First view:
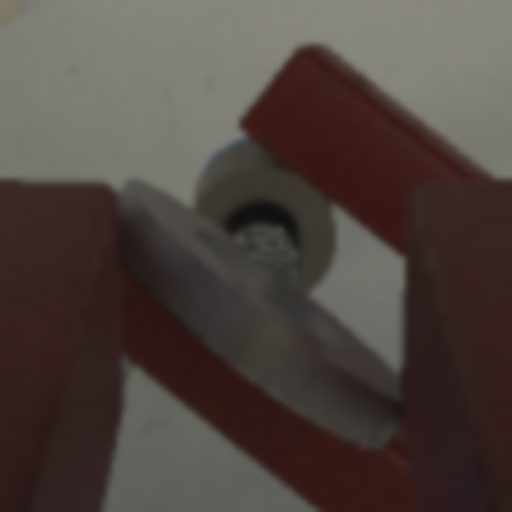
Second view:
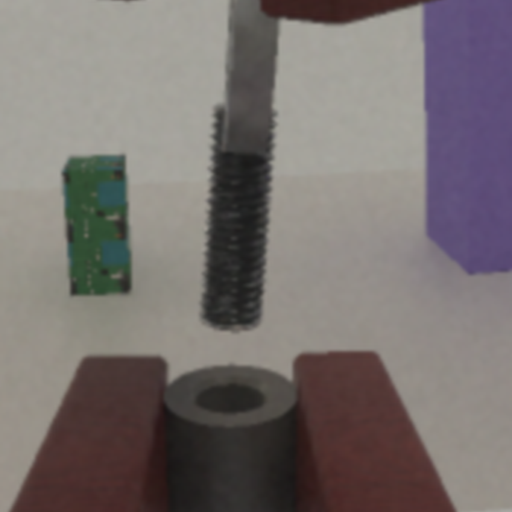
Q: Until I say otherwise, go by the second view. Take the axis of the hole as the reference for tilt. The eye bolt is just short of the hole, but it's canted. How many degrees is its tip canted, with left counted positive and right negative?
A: +5°
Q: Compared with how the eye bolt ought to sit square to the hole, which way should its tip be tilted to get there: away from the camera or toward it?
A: Away from the camera
